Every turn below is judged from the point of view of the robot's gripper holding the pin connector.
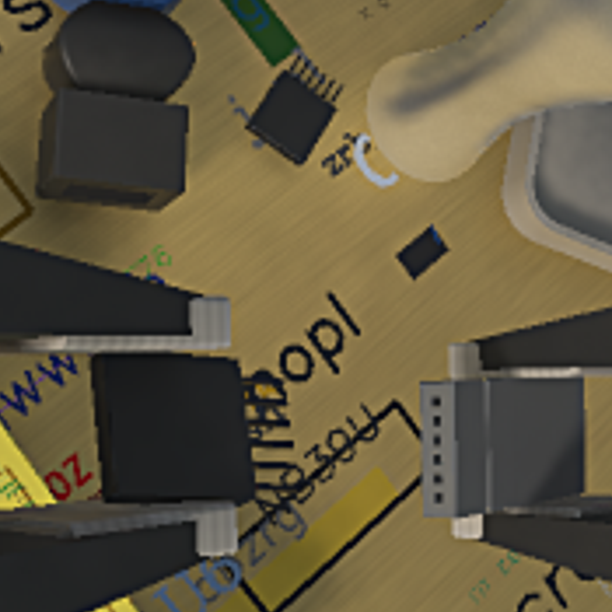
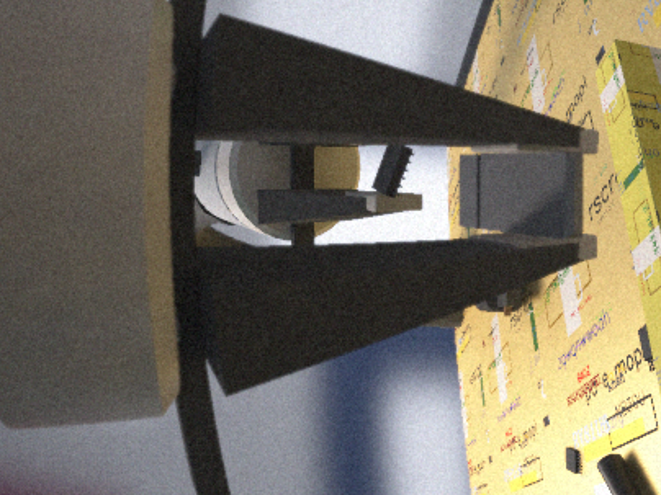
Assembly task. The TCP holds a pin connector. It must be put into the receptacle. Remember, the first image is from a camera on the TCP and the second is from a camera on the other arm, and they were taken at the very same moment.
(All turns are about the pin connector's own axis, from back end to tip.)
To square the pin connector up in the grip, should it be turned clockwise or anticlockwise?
Clockwise
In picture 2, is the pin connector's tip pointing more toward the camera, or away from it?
Toward
